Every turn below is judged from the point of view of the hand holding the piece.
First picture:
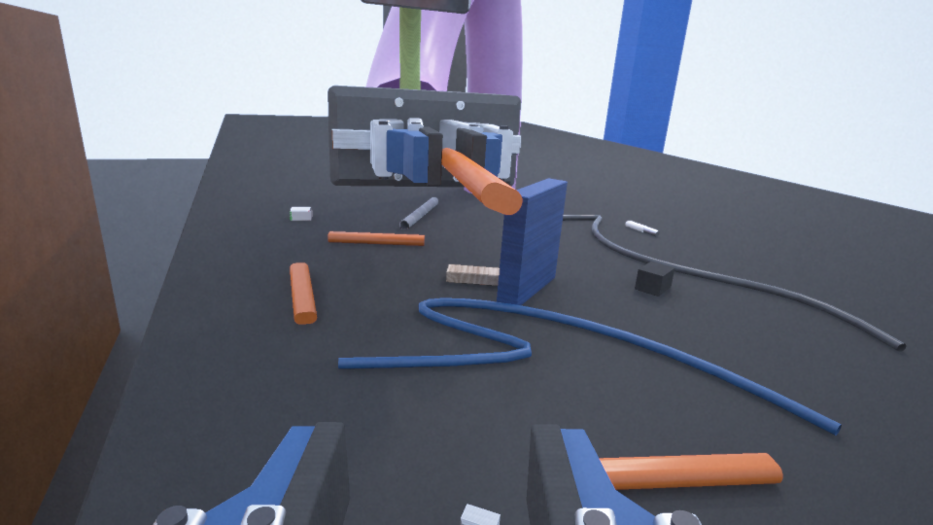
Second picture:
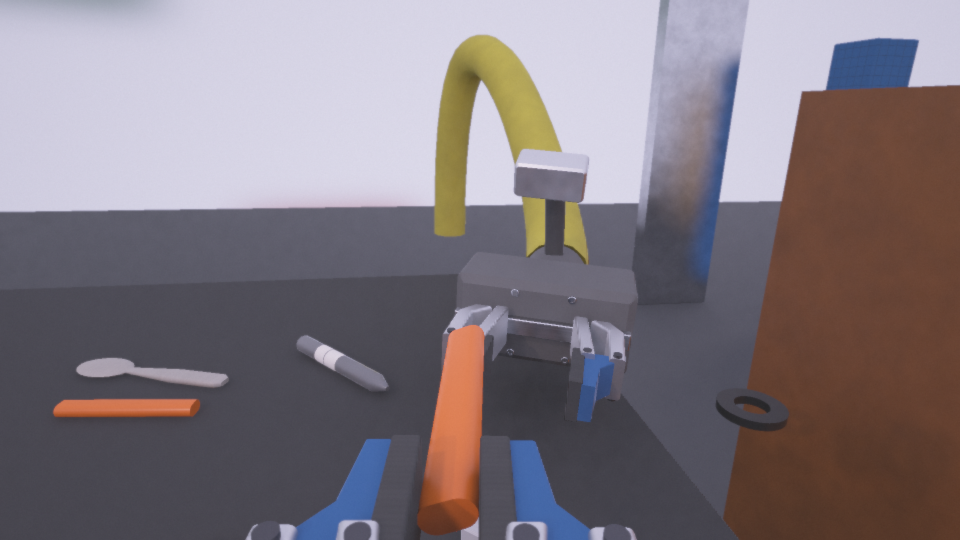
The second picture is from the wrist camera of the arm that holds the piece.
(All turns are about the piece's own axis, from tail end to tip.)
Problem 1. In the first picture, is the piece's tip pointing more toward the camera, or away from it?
toward
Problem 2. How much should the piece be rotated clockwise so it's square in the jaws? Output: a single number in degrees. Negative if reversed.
20
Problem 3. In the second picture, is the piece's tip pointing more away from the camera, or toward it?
away
